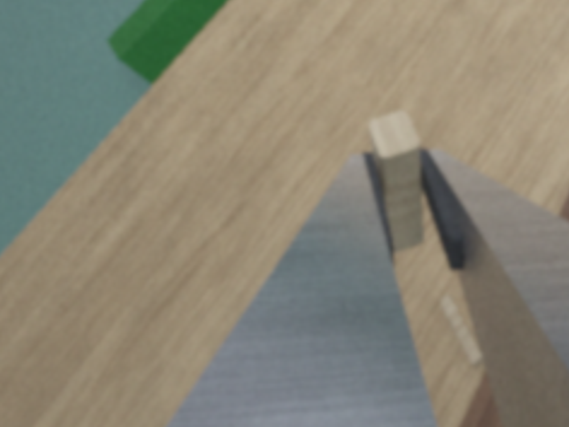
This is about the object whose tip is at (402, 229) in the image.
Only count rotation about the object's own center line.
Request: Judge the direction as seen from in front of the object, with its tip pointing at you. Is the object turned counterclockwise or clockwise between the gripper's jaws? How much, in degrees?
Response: 11° clockwise
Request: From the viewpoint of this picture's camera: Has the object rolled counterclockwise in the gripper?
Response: Yes
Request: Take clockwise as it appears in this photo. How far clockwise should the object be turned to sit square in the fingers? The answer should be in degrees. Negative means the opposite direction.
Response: 11
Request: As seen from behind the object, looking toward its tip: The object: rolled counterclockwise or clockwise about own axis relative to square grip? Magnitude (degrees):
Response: 11° counterclockwise
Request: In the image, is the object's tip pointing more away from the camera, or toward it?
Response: Away
